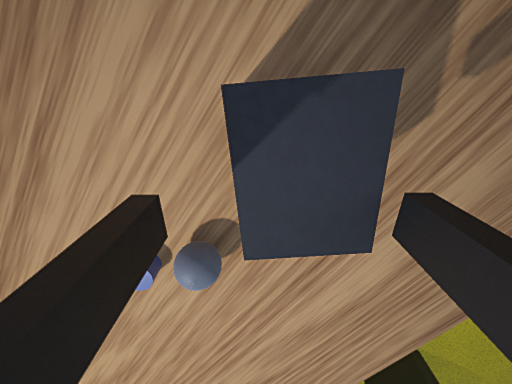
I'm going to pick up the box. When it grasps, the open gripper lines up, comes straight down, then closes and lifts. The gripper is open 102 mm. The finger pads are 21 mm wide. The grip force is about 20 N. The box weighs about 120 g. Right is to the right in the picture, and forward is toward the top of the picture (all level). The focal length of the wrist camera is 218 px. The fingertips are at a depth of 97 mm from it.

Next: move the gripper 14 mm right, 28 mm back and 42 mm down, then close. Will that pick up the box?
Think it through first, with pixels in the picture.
Open fingertips: [216, 218] and [367, 217]
Their height above the table: 51 mm
Way in: clear.
The fingers overlap it by 36 mm from their tips.
Width at the pads: 66 mm
Once gripped, the pads press on it head-on.
Weight: about 120 g
Center of mass: [293, 156], 39 mm horizontally from the middle of where it's gripped
The pads can hold that.
Answer: Yes.

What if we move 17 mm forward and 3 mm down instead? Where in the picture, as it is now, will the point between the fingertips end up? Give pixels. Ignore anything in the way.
[281, 174]

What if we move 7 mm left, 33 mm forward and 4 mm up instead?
[265, 139]

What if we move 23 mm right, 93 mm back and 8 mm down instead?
[308, 331]

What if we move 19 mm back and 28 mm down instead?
[273, 217]
